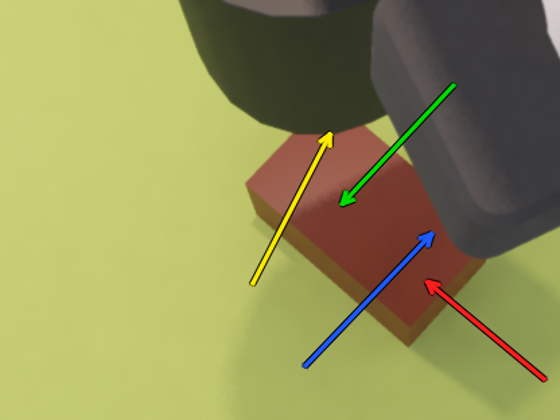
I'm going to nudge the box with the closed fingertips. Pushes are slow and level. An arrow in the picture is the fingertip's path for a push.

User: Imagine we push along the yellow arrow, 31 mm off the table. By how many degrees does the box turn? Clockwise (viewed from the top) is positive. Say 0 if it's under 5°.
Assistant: 51
